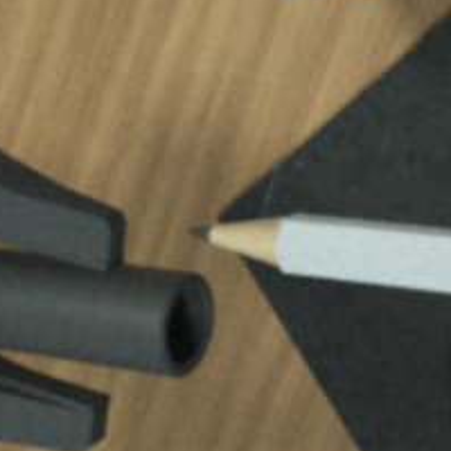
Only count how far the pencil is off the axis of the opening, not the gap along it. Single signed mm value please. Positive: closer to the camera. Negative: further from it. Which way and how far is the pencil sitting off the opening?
4
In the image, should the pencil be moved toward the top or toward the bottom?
Bottom
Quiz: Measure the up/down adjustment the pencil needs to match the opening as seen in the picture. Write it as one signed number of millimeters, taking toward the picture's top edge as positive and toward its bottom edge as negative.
-11 mm
